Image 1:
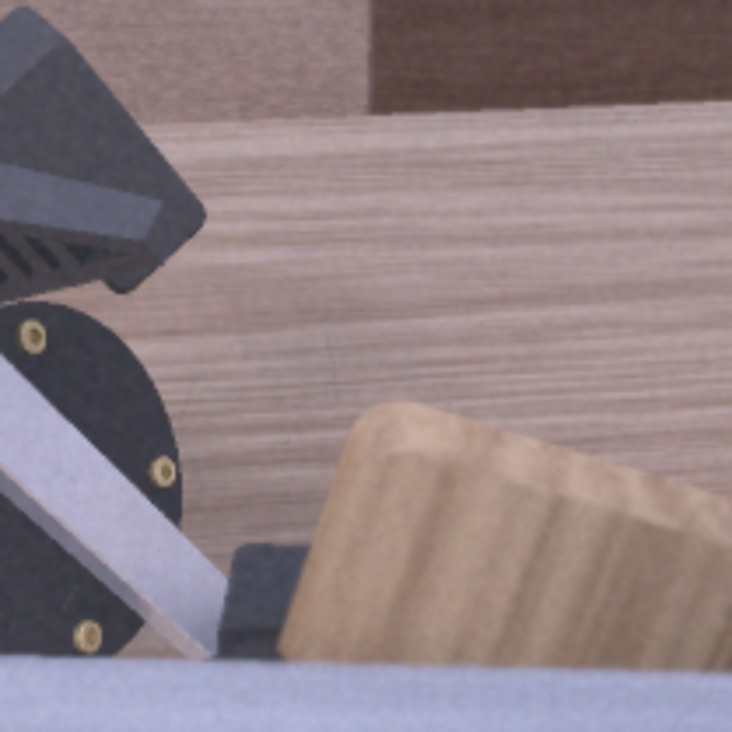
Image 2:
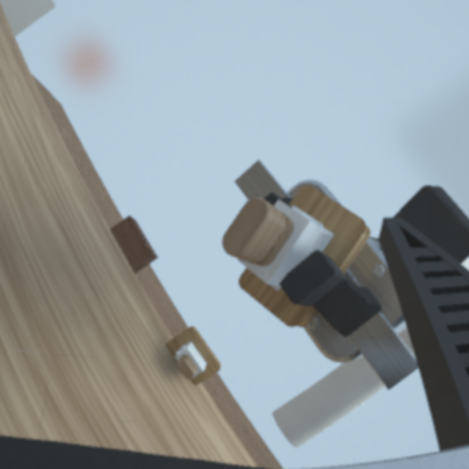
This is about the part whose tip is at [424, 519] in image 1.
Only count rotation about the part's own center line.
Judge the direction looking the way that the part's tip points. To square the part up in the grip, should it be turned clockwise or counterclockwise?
Counterclockwise

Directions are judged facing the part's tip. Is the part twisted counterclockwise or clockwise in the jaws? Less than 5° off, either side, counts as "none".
Counterclockwise

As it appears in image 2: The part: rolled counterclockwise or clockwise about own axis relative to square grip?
Counterclockwise

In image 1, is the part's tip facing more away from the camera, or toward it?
Away

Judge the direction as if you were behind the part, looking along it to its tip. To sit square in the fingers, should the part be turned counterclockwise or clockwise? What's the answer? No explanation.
Counterclockwise
